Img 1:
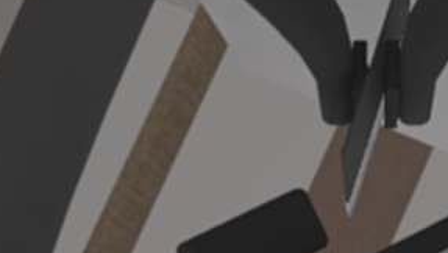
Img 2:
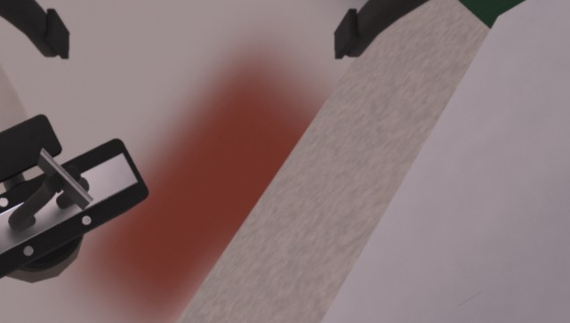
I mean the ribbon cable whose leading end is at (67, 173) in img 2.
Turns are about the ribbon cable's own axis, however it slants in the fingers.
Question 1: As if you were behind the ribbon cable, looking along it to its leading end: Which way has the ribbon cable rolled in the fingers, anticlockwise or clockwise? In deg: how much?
17.4° clockwise

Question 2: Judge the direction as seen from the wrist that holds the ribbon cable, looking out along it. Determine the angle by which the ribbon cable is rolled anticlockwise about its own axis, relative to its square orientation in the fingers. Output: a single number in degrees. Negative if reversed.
-17.4

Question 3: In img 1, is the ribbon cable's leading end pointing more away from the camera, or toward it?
away

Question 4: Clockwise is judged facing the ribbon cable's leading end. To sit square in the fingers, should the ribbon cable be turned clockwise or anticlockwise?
clockwise

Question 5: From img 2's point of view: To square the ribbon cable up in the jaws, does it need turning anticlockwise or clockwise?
clockwise
